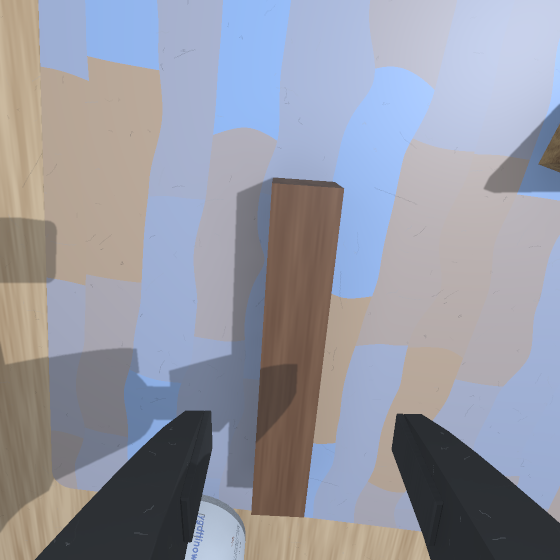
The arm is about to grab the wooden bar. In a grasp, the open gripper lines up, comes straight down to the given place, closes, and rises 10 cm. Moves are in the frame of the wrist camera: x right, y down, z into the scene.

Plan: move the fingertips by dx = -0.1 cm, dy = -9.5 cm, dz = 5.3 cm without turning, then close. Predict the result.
It's held firmly, and lifts cleanly.
